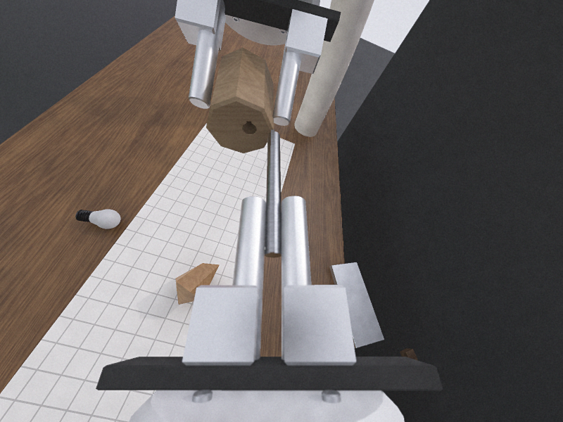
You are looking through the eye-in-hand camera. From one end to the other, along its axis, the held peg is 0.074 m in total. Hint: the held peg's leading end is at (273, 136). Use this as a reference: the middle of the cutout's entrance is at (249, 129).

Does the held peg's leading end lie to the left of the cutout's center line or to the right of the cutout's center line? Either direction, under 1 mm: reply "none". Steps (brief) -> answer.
Tip at (273, 136), cutout at (249, 129)
Gap along the axis ≈ 3.8 mm
Pushed straight in, it lands at (273, 132)
Its miss has a component of 24.3 px right
Scale that way ≈ 1.63 px/mm
Offset = 24.3 / 1.63 = 14.9 mm
Answer: Right
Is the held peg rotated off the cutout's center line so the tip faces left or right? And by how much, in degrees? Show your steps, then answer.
Tip at (273, 136)
50 mm back along its center line: (273, 207)
If it were straight, that would be at (274, 207)
The difference has a component of 1.1 px left
At about 2.02 px/mm, that's 1.1 / 2.02 = 0.5 mm
Its back end leans asin(0.5 / 50) = 1° that way, so its tip points right
Answer: Right, 1°
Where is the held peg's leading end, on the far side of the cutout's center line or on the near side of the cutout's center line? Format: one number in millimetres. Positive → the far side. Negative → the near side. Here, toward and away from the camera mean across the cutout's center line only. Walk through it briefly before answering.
Tip at (273, 136), cutout at (249, 129)
Gap along the axis ≈ 3.8 mm
Pushed straight in, it lands at (273, 132)
Its miss has a component of 1.2 px to the far side
Scale that way ≈ 1.34 px/mm
Offset = 1.2 / 1.34 = 0.9 mm
Answer: 0.9
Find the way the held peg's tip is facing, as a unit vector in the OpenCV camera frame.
[-0.02, -0.88, 0.48]
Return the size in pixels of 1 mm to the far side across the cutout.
1.4
